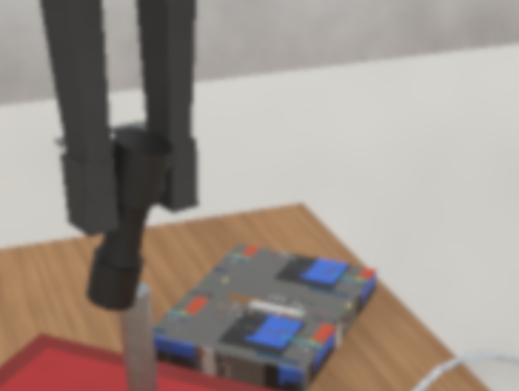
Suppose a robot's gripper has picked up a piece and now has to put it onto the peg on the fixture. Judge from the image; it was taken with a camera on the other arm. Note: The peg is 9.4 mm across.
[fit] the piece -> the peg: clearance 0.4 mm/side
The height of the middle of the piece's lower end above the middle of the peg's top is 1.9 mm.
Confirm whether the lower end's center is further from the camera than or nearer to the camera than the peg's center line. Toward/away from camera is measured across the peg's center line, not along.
nearer

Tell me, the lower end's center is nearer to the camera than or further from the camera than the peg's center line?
nearer

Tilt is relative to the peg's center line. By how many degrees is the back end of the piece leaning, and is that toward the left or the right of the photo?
16°, toward the right.

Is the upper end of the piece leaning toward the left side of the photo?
No
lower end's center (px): [110, 297]
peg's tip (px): [132, 289]
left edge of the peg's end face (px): [115, 291]
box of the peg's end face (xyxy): [115, 281, 149, 297]
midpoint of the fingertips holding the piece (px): [135, 214]
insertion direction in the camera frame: [0.00, 0.81, 0.58]
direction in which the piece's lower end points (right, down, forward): [-0.28, 0.76, 0.59]
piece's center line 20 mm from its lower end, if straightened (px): [102, 229]
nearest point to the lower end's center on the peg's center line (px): [132, 283]
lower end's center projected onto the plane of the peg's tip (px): [111, 304]
